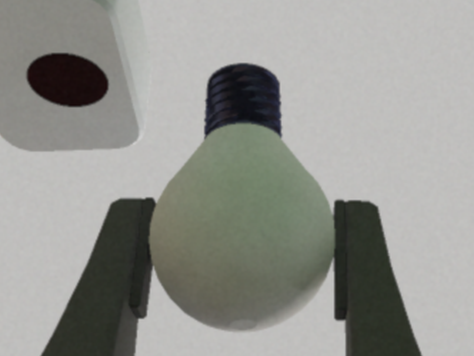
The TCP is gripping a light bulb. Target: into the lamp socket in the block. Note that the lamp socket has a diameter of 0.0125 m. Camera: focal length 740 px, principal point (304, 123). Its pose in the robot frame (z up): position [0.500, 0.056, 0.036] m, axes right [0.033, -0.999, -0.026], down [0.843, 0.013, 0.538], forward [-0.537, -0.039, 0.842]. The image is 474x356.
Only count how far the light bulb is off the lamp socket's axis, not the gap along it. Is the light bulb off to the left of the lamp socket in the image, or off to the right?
It's off to the right.
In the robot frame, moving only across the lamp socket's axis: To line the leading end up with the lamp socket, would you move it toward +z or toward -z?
-z
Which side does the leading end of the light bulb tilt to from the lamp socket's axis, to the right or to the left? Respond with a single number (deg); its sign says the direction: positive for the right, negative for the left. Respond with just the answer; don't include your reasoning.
-1
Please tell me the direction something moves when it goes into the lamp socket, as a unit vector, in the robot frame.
[-0.99, 0.02, 0.13]
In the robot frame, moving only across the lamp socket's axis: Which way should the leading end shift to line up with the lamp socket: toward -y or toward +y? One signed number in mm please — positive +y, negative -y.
27.4
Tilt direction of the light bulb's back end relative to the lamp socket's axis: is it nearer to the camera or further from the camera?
Further
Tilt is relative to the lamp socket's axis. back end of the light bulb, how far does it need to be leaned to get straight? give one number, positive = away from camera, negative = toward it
-4°
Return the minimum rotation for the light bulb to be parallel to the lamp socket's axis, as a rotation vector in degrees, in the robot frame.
[0, 4, 0]
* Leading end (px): (243, 85)
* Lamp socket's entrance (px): (68, 81)
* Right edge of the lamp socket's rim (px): (108, 85)
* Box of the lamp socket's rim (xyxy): [26, 52, 108, 107]
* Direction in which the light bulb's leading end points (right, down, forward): [-0.05, -0.81, 0.59]
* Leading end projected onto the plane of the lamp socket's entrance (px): (243, 82)
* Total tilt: 4 degrees
